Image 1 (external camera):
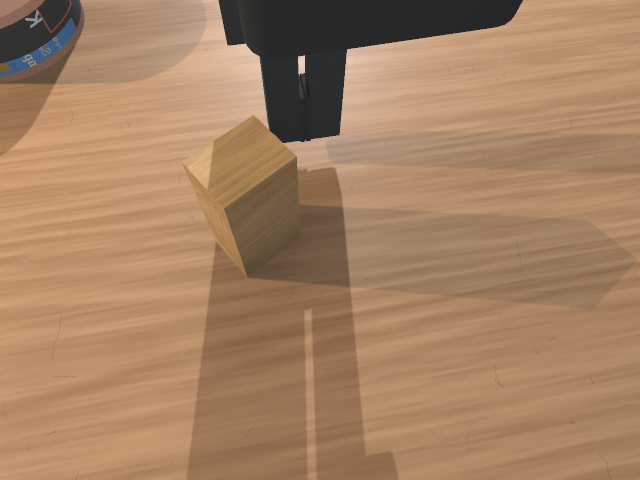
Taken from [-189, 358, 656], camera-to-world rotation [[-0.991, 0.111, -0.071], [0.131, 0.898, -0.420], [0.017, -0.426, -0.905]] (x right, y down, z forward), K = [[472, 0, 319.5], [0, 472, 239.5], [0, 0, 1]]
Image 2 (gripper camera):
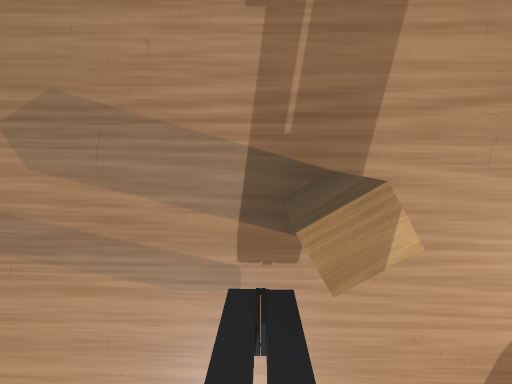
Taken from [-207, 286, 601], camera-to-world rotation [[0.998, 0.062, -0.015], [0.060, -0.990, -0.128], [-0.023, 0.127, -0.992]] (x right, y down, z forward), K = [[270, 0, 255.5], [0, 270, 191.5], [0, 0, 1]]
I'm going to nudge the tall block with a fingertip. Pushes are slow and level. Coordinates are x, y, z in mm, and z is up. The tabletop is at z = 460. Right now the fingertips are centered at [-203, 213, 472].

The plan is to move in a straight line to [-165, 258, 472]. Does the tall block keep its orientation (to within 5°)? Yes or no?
No

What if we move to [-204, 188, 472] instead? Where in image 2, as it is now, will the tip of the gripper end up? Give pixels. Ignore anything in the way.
[255, 345]

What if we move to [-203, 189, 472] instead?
[257, 345]
